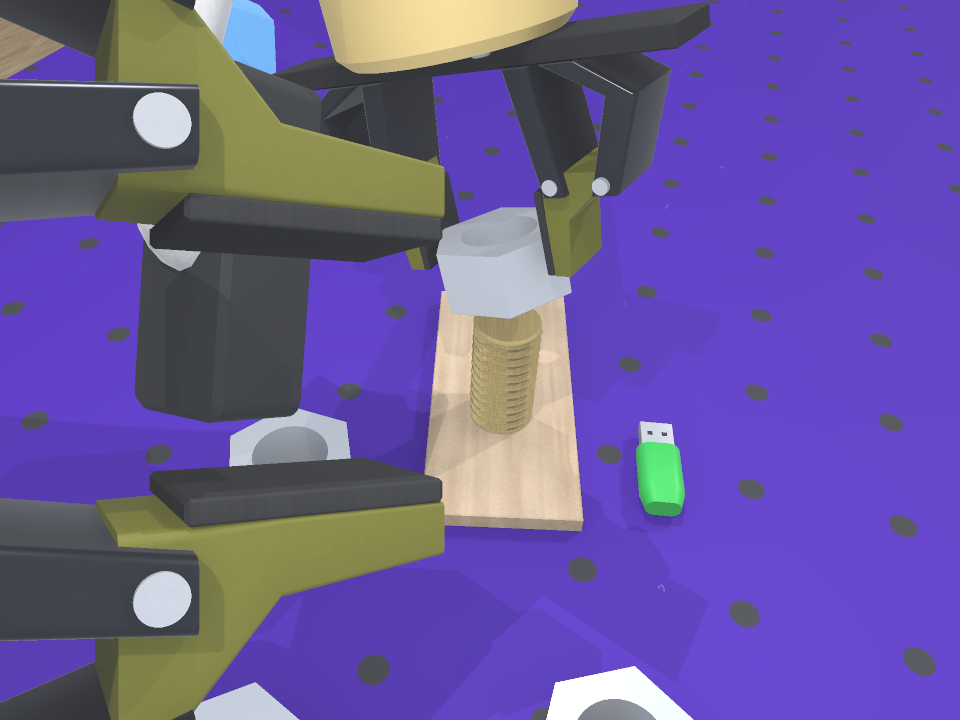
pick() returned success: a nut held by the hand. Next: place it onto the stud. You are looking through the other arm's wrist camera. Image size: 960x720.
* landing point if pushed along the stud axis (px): (508, 320)
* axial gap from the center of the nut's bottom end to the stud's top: 13 mm
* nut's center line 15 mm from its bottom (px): (502, 246)
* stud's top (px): (508, 320)
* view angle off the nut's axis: 66 degrees
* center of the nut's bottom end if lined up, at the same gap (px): (510, 289)

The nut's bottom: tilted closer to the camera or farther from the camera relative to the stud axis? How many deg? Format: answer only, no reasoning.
13 degrees closer
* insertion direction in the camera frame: [-0.04, 0.74, 0.68]

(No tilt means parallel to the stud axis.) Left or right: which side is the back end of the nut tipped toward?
Left
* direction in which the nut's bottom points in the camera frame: [0.21, 0.86, 0.47]
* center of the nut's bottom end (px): (511, 289)
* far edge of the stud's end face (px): (510, 300)
